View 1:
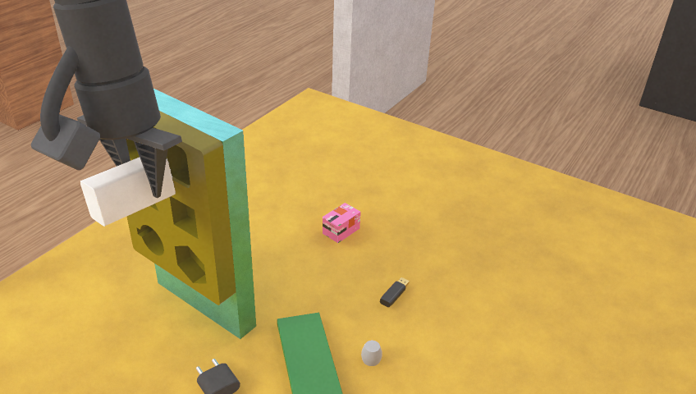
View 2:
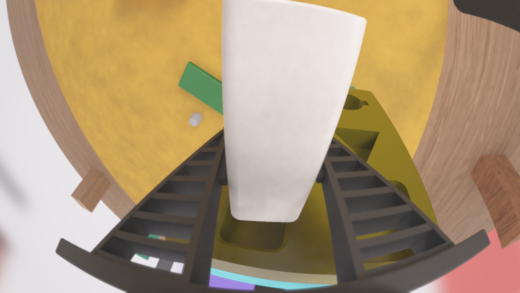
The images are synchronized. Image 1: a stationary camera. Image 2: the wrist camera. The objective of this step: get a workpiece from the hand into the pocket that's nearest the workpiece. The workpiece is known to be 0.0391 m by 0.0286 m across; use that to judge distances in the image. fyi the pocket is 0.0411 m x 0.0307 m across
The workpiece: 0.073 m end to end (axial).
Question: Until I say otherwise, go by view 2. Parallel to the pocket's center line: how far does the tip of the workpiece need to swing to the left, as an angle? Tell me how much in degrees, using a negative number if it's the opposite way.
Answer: -7
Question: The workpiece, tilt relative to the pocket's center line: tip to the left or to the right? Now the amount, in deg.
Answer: 7° left
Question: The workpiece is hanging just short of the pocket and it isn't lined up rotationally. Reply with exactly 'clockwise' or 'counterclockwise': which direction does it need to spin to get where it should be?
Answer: clockwise
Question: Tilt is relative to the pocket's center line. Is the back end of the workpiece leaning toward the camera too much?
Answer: Yes
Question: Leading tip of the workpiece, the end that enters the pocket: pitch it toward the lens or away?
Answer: Toward the lens
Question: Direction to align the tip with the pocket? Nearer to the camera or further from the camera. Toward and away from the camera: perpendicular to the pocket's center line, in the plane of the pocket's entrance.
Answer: nearer
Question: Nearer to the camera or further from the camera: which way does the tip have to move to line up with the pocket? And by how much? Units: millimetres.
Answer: 4.6 mm nearer
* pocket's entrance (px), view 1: (176, 164)
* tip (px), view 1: (164, 173)
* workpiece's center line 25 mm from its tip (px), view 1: (140, 183)
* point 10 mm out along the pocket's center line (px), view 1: (168, 168)
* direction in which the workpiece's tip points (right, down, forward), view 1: [0.71, -0.39, 0.58]
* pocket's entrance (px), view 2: (256, 207)
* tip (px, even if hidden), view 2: (265, 184)
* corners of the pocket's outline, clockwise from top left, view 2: (238, 174), (291, 179), (282, 249), (215, 238)
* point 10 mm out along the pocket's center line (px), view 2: (255, 196)
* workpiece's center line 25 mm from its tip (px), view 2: (271, 143)
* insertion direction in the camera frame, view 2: [0.05, 0.76, 0.65]
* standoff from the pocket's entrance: 12.2 mm
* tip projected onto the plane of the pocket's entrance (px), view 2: (266, 199)
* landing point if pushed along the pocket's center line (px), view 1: (174, 167)
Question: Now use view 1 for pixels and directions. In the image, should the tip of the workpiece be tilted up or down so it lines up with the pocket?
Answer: up
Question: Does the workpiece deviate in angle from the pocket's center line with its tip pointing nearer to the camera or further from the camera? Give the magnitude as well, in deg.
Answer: 6° nearer
